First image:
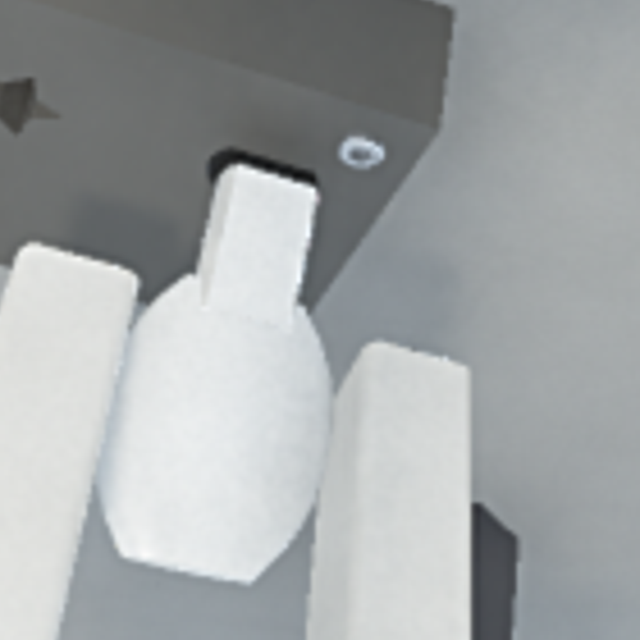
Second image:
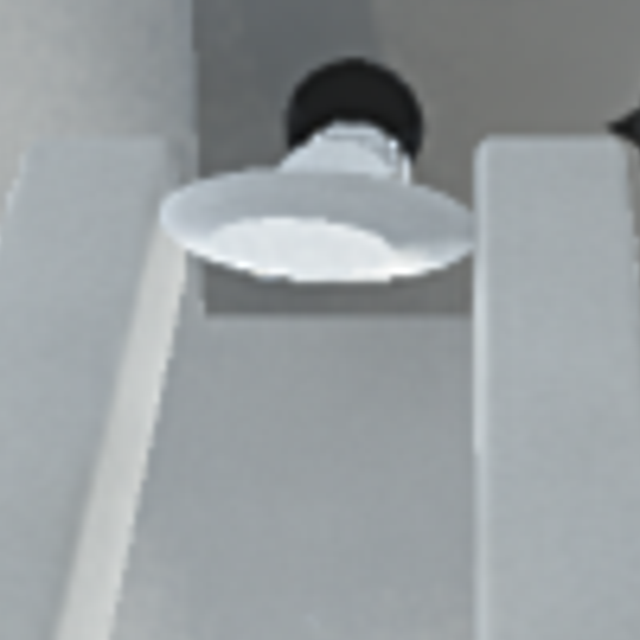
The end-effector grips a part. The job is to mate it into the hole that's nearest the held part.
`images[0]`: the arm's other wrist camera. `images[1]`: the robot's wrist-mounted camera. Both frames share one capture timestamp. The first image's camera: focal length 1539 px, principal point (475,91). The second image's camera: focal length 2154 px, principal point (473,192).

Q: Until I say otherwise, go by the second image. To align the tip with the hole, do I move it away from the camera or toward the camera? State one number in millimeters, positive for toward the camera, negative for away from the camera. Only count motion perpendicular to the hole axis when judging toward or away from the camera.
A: +3.5
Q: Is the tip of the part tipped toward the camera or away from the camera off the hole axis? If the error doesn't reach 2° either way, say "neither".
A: Away
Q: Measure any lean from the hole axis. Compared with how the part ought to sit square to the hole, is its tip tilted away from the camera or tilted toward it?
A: Away from the camera
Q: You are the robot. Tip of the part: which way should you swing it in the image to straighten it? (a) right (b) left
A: b
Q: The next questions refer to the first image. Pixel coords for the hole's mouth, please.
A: (262,177)
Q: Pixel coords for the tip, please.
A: (268,185)
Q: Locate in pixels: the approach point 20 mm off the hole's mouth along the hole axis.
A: (222,368)
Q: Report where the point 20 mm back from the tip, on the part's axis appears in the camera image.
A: (223,398)
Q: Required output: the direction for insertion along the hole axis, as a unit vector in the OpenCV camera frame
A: [0.09, -0.79, 0.61]
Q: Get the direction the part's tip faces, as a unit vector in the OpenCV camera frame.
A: [0.13, -0.88, 0.46]
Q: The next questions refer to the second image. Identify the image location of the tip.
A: (351,184)
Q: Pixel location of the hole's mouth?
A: (354,126)
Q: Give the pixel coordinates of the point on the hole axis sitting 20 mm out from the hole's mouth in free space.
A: (336,205)
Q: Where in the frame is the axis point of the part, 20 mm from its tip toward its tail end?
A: (325,217)
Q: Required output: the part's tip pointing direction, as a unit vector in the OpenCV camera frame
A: [0.03, -0.11, 0.99]
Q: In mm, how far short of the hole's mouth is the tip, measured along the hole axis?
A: 3.0 mm
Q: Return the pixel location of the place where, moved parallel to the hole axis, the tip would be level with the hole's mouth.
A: (354,172)
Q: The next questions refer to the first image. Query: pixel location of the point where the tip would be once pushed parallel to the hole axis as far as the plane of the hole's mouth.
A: (274,158)
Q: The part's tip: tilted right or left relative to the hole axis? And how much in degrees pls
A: 1° right
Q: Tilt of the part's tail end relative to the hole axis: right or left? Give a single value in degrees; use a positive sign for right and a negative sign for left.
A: -1
